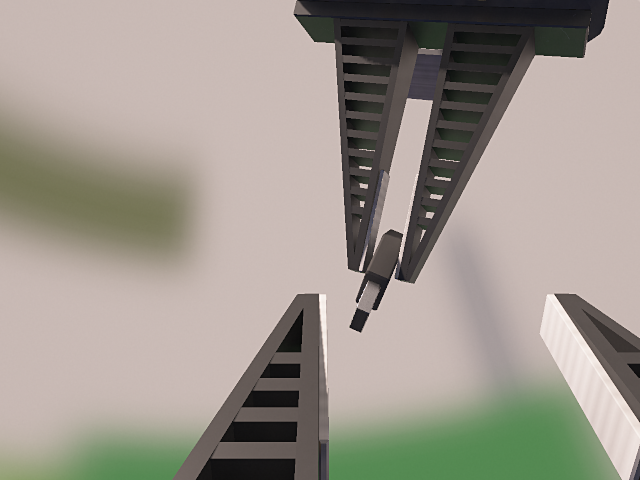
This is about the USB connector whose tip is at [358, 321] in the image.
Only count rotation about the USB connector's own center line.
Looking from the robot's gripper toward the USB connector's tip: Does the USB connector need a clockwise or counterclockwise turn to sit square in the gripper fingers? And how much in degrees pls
Clockwise, 18.6°

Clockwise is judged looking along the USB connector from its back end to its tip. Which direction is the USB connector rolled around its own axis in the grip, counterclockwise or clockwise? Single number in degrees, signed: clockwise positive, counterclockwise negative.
-18.6
